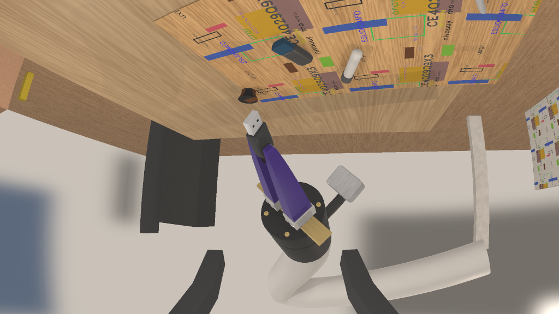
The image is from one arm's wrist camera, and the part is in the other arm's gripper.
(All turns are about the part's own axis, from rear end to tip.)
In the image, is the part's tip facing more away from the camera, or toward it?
toward

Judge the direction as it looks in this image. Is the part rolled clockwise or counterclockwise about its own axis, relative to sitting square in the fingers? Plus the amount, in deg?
counterclockwise, 19°

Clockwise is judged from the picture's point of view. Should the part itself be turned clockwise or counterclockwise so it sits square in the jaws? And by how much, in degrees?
clockwise, 19°

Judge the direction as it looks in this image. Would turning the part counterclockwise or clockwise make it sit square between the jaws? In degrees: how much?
clockwise, 19°

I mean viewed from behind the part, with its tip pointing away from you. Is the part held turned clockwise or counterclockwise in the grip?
clockwise
